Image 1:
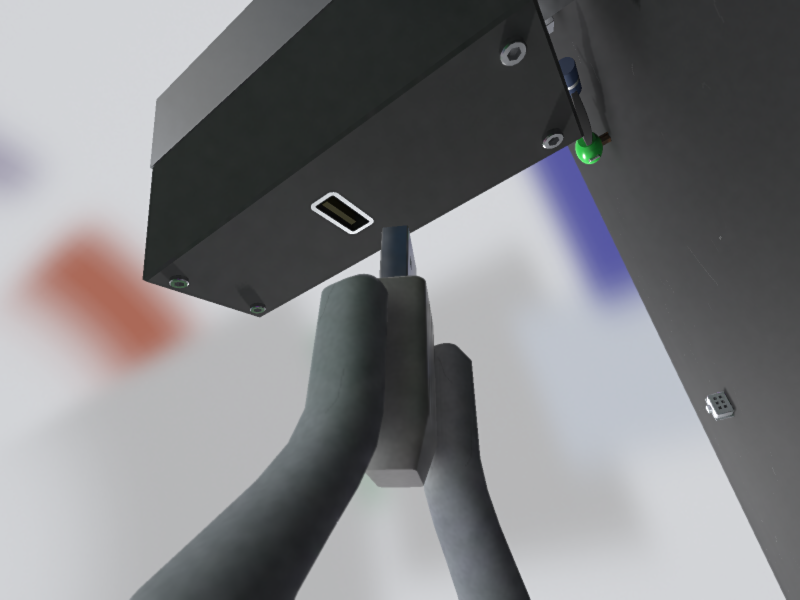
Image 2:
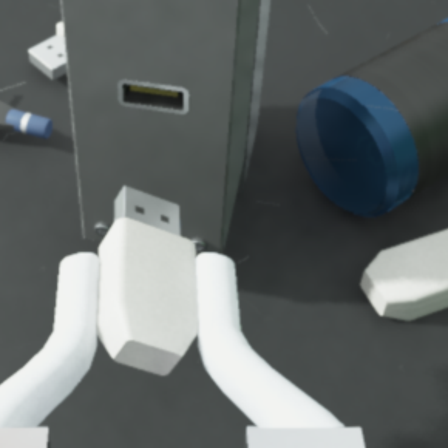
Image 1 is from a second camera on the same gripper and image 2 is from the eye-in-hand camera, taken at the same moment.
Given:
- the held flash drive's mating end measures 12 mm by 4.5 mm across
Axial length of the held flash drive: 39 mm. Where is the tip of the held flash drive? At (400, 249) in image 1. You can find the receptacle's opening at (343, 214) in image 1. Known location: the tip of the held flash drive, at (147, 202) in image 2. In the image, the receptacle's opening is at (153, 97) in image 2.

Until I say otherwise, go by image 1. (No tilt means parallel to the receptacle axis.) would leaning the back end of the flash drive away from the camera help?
yes

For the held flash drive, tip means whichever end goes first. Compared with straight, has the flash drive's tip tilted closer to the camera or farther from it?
Farther from the camera.

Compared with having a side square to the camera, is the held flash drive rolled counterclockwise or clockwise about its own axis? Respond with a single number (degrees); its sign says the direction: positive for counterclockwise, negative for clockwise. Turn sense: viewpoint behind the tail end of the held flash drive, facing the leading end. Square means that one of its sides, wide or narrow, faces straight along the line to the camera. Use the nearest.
9

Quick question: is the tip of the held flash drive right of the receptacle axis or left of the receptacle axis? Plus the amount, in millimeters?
9.5 mm right

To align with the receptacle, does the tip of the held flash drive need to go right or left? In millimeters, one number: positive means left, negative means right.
9.5

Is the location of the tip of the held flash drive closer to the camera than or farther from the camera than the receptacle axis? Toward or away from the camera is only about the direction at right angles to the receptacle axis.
closer

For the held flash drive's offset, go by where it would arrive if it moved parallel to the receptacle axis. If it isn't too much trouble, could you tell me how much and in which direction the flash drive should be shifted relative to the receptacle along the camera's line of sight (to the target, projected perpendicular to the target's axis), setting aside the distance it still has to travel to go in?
8.5 mm away from the camera

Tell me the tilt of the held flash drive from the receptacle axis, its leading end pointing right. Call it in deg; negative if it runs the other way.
11

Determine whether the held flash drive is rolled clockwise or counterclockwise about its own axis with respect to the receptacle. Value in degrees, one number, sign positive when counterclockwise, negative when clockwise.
-26

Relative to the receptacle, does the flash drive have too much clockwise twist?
Yes.

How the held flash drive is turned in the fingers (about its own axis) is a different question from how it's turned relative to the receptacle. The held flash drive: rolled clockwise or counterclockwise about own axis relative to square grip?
clockwise
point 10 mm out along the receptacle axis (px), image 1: (350, 253)
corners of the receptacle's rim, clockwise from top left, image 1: (314, 206), (332, 194), (370, 221), (352, 231)
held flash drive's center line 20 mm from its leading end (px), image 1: (398, 348)
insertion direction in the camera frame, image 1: [-0.19, -0.87, 0.45]
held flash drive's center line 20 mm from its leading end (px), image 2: (147, 276)
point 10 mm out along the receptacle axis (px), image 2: (141, 130)
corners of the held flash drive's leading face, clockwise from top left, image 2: (124, 184), (179, 204), (169, 220), (114, 200)
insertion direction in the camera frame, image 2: [0.22, -0.73, 0.64]
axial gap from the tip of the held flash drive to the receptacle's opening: 16.9 mm
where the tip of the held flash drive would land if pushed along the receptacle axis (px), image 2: (165, 144)
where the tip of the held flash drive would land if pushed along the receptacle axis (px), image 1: (383, 178)

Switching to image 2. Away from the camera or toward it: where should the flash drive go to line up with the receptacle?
Toward it

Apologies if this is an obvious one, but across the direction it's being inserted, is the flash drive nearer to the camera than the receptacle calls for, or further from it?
further
